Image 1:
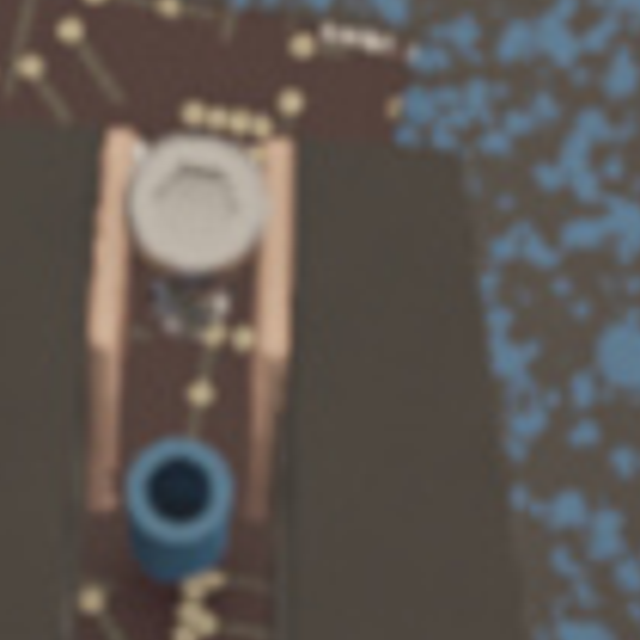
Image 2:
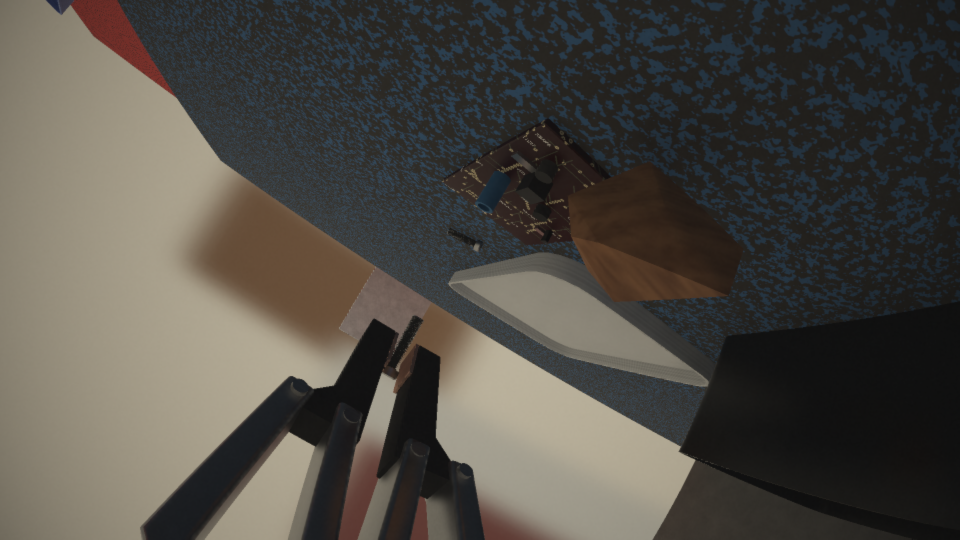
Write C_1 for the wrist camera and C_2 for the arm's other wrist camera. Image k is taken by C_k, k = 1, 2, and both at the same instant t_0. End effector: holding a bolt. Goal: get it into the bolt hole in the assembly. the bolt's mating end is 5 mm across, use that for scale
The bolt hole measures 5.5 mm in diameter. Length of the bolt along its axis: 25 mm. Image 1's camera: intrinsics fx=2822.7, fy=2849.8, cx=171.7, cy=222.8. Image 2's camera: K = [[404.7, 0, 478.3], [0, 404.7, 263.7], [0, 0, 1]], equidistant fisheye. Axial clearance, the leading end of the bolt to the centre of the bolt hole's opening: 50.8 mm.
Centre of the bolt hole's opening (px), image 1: [179, 490]
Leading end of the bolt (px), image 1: [189, 297]
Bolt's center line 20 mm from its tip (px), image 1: [194, 224]
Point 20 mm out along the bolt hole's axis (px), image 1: [182, 425]
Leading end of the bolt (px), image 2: [418, 317]
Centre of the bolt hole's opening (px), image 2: [483, 207]
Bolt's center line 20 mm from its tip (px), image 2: [392, 364]
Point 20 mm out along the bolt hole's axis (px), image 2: [458, 249]
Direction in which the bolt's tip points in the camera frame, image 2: [0.45, -0.83, 0.33]
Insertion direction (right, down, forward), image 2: [0.48, -0.84, 0.23]
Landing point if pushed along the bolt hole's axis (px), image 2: [483, 207]
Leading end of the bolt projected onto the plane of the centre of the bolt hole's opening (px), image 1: [179, 490]
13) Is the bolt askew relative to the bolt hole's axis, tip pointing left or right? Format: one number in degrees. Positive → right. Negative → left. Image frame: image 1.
0
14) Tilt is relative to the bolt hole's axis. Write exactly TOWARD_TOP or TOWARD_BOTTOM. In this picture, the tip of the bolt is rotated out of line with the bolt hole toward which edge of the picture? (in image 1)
TOWARD_TOP
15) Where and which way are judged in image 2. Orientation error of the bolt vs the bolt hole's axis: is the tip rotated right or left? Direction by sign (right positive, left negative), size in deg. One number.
-1
